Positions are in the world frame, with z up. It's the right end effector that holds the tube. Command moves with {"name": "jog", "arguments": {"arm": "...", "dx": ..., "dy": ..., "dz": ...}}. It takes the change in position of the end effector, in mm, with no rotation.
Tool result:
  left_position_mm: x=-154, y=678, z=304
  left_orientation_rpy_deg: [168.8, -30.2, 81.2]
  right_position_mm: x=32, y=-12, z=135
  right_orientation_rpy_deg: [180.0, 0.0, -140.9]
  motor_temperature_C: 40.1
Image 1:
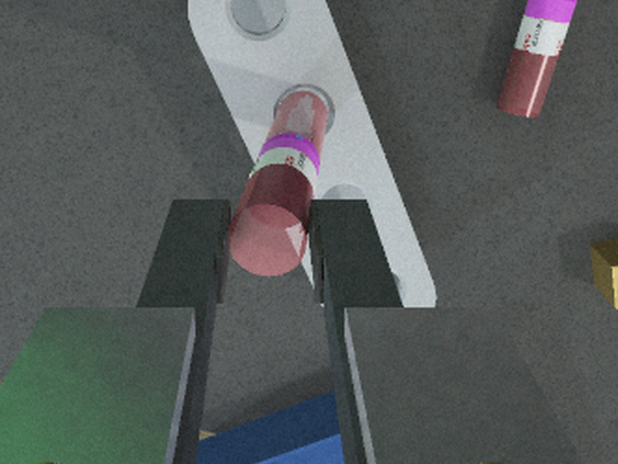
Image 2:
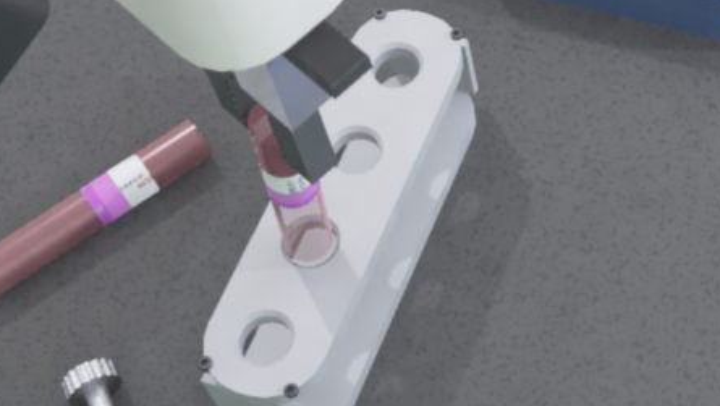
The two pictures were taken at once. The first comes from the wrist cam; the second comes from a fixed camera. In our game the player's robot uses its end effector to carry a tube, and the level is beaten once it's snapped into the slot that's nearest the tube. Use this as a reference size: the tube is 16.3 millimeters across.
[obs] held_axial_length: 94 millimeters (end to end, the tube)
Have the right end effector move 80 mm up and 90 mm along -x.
{"name": "jog", "arguments": {"arm": "right", "dx": -90, "dy": 0, "dz": 80}}
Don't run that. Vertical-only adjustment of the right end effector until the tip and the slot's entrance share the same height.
{"name": "jog", "arguments": {"arm": "right", "dx": 0, "dy": 0, "dz": -2}}
